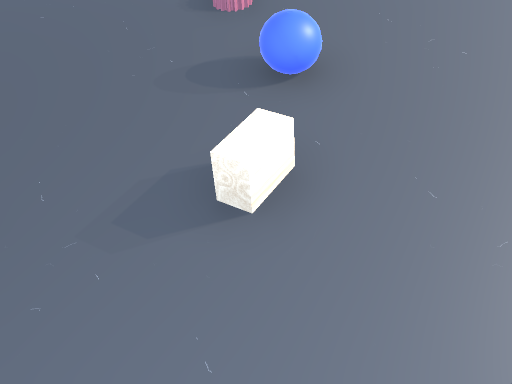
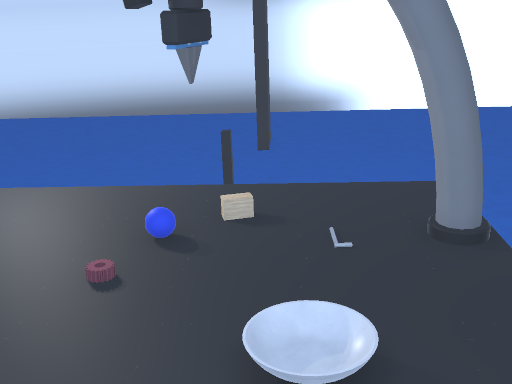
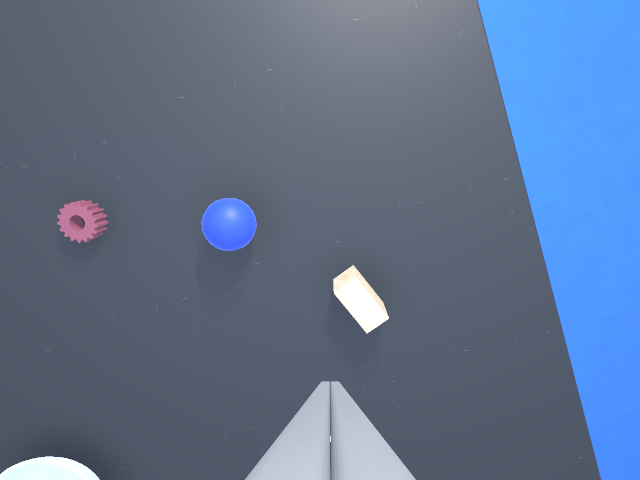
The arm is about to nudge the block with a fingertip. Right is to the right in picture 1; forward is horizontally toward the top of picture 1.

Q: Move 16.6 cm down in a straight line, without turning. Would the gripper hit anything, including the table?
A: No
